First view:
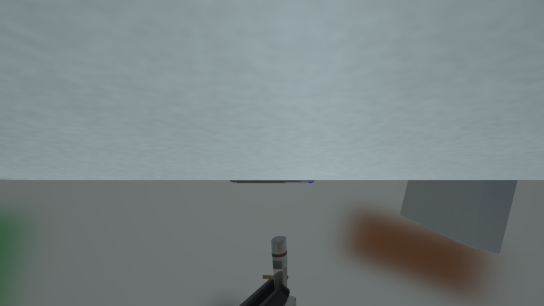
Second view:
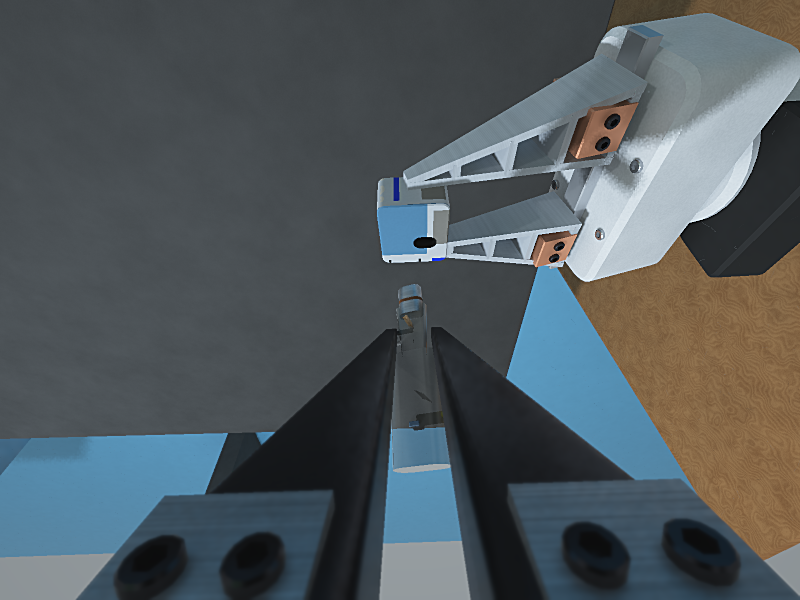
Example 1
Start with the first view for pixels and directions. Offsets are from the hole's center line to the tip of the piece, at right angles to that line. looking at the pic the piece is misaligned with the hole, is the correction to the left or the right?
to the right
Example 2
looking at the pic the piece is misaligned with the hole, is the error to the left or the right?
to the left
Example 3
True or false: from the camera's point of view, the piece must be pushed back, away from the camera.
False
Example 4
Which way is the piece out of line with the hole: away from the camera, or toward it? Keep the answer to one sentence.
It is out of line away from the camera.
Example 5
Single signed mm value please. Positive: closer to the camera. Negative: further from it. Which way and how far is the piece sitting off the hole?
-6.5
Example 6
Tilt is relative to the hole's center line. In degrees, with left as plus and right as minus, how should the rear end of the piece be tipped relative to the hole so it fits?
+3°
